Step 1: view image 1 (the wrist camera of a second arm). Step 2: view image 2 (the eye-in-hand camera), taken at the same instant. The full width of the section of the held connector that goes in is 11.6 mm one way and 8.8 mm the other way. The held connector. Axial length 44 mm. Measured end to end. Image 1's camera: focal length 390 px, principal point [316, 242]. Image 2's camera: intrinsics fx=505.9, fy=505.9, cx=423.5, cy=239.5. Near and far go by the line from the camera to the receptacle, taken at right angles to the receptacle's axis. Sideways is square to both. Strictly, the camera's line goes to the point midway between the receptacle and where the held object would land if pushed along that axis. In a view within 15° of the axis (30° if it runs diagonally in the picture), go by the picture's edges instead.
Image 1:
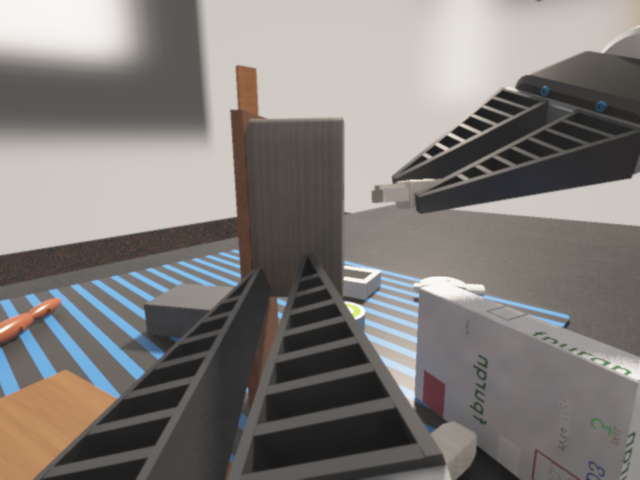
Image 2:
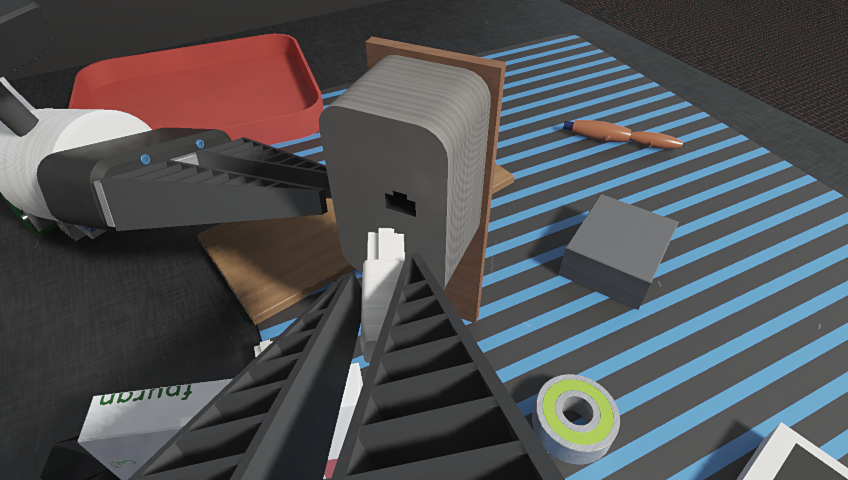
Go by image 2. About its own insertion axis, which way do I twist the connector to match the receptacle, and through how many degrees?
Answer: Counterclockwise, through 8 degrees.
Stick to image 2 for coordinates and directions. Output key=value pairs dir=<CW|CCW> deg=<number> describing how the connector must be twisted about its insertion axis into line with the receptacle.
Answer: dir=CCW deg=8
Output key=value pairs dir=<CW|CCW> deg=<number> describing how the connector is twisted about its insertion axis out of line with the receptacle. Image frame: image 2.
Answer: dir=CW deg=8
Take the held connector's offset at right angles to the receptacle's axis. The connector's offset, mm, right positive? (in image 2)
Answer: 2.9 mm
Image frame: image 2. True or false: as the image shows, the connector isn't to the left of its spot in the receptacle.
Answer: True
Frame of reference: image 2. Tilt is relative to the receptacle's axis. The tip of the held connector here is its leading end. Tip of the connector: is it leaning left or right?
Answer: Left.
